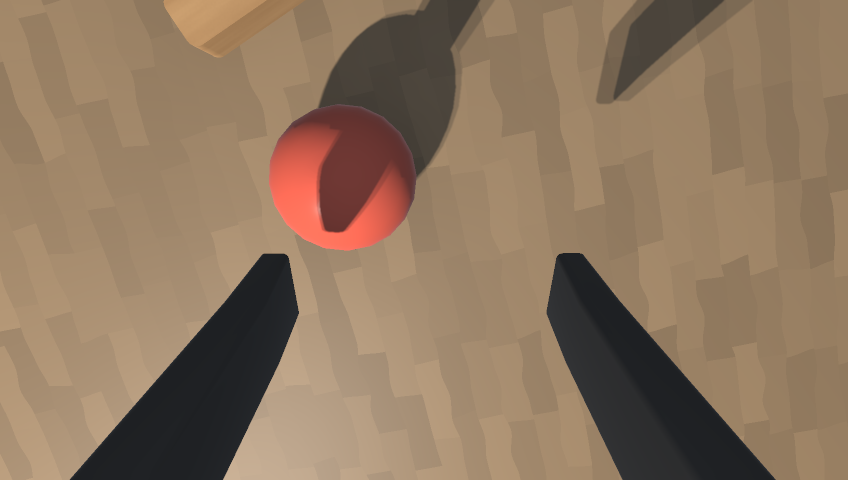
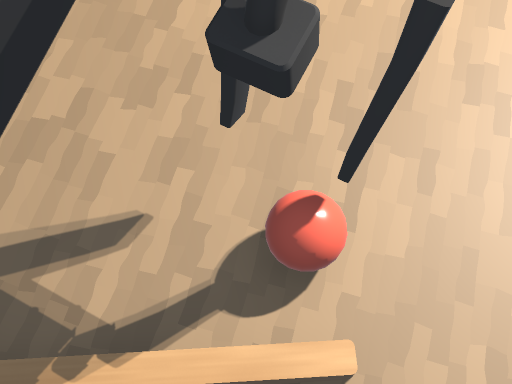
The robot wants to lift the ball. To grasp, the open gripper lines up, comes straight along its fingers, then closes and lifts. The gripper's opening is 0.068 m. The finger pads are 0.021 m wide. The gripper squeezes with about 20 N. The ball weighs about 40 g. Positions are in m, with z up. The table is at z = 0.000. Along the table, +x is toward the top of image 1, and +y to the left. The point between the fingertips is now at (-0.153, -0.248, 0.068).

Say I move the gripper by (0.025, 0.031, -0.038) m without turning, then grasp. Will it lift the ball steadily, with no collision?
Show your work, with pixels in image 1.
Open fingertips: (231, 183) and (431, 183)
Their height above the table: 0.030 m
Way in: clear.
The fingers overlap it by 0.020 m from their tips.
Width at the pads: 0.048 m
Once gripped, the pads press on it about 10° from head-on.
Weight: about 40 g
Center of mass: (344, 179)
The pads can hold that.
Answer: Yes

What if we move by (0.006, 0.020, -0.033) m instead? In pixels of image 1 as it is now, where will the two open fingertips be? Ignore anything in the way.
(262, 240) and (463, 240)

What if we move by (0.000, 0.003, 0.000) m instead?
(281, 286) and (538, 286)

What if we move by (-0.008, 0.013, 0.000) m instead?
(248, 315) and (502, 315)

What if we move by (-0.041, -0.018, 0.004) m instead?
(362, 436) and (611, 435)

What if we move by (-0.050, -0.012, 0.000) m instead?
(344, 454) and (582, 454)

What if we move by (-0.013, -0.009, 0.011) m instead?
(321, 351) and (599, 351)

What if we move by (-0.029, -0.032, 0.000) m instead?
(414, 387) and (660, 387)

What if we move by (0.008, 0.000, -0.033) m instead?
(321, 234) and (523, 234)
